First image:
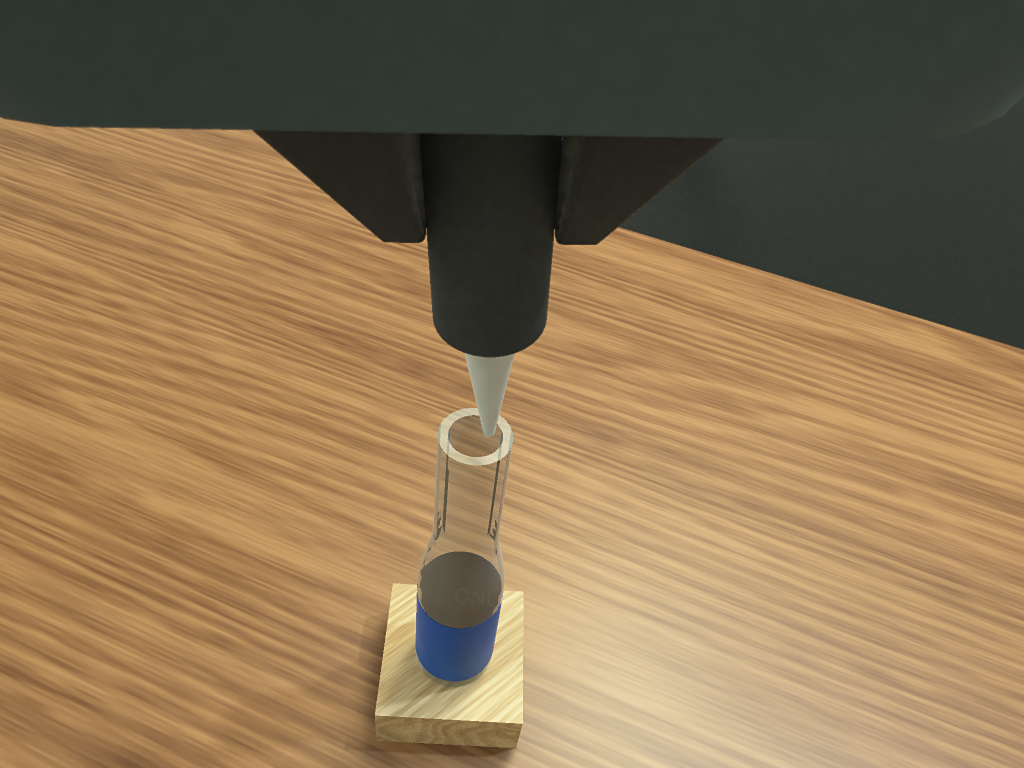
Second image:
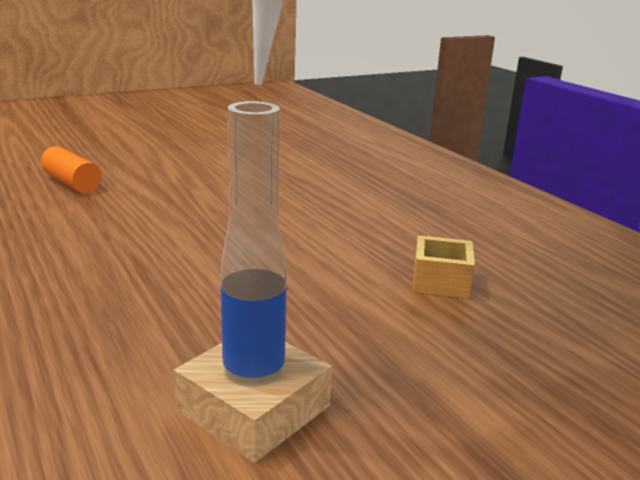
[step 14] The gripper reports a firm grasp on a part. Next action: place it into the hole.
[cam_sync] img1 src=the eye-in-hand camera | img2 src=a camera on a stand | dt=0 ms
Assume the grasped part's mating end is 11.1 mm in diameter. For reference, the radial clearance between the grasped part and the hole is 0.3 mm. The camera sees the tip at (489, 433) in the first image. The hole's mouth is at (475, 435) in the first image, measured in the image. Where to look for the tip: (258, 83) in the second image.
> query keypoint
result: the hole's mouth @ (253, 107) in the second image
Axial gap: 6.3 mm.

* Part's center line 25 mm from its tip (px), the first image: (489, 348)
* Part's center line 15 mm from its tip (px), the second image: (263, 34)
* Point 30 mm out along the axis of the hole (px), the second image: (253, 5)
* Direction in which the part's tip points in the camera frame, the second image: [-0.15, 0.91, 0.40]
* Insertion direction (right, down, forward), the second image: [-0.04, 0.91, 0.42]
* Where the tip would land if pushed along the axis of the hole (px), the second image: (258, 103)
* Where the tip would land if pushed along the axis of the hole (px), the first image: (486, 453)
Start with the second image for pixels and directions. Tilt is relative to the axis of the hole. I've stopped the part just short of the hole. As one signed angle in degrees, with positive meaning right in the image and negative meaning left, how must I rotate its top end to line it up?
-6°
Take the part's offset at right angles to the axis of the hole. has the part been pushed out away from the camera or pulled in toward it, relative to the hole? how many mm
pushed out away from the camera, 4.9 mm
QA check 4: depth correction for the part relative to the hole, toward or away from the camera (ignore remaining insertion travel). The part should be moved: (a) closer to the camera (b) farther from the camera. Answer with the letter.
a
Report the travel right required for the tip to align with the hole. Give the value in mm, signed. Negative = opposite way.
-1.3
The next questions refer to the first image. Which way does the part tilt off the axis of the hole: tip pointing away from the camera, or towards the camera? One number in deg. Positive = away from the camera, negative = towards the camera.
+5
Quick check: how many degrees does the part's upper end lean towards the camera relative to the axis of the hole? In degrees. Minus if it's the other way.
+5
